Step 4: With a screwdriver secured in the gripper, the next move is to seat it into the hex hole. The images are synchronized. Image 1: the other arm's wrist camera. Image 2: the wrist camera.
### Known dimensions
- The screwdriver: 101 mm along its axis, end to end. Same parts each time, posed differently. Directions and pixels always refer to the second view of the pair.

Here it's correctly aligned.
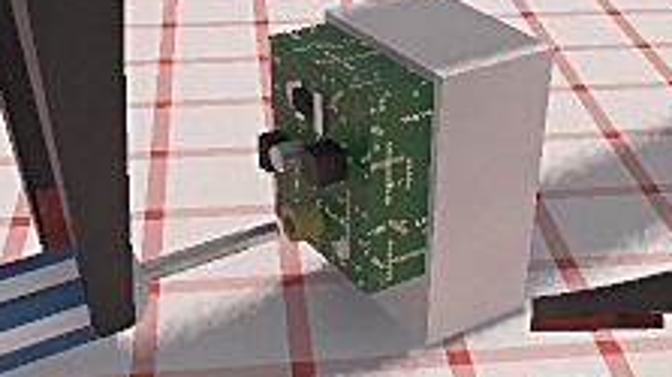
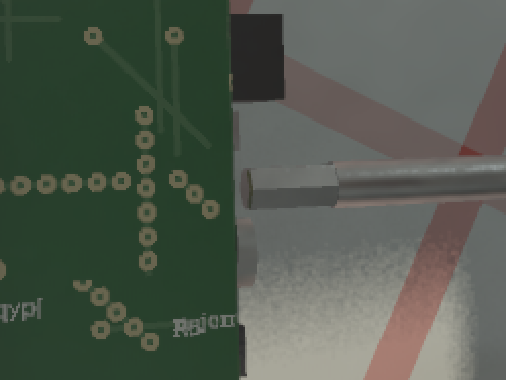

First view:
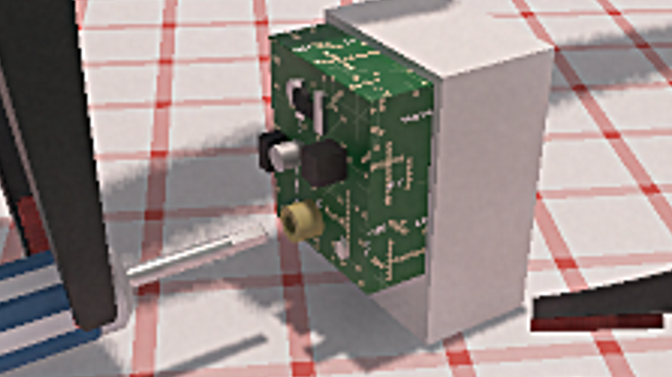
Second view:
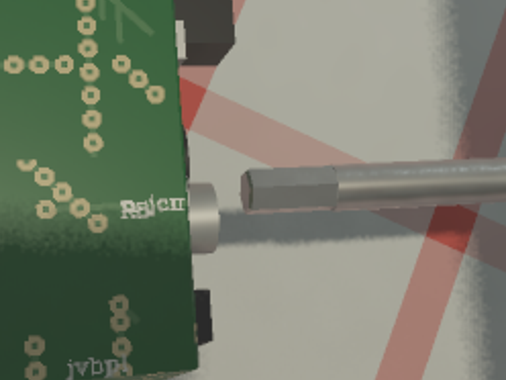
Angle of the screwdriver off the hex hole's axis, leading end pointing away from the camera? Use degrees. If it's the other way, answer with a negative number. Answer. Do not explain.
0
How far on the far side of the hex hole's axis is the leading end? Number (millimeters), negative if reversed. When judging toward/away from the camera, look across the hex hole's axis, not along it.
-0.1
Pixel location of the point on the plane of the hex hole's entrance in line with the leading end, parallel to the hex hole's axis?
(172, 195)
